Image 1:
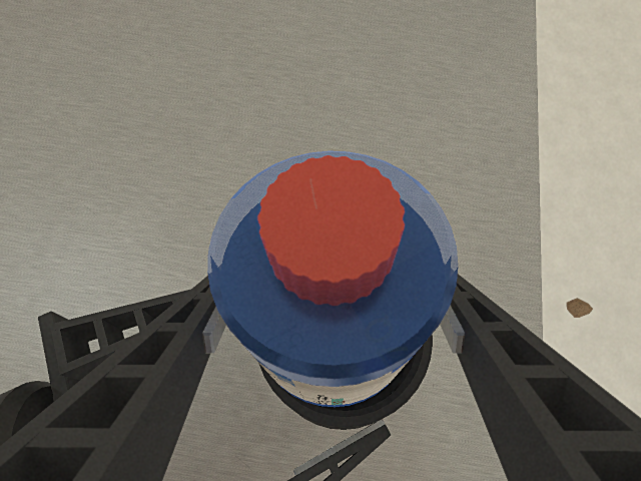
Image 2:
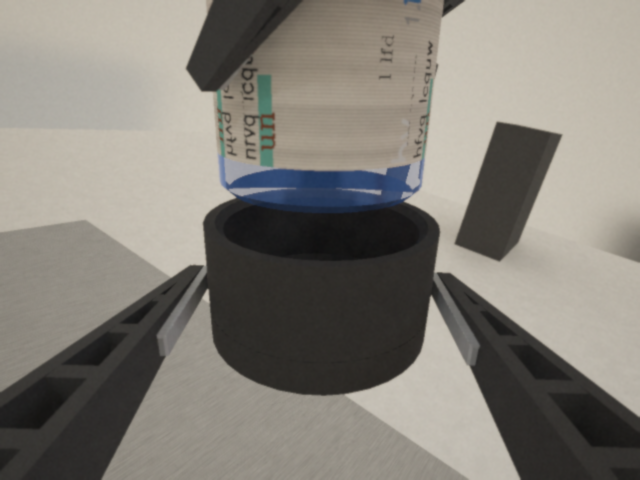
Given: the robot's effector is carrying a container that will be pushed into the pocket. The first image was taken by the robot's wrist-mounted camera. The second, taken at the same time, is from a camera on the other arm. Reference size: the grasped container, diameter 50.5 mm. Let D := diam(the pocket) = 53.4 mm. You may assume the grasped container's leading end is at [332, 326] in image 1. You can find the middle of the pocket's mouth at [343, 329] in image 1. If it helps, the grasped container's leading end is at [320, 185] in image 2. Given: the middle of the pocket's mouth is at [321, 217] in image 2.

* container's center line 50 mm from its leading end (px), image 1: [331, 267]
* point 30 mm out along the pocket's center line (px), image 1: [345, 303]
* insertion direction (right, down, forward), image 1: [0.03, 0.45, 0.89]
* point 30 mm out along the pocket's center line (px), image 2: [325, 102]
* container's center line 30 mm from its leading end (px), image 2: [323, 57]
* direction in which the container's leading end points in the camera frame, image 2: [-0.02, 0.93, 0.37]
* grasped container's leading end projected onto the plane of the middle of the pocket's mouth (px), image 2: [319, 221]
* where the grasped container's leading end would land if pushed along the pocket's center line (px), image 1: [332, 333]
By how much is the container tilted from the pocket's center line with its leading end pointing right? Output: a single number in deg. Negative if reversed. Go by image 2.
0
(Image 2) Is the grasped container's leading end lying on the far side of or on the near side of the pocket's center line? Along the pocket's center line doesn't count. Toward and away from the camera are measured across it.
near side
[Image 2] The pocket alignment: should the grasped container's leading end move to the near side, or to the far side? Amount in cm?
far side, 0.39 cm
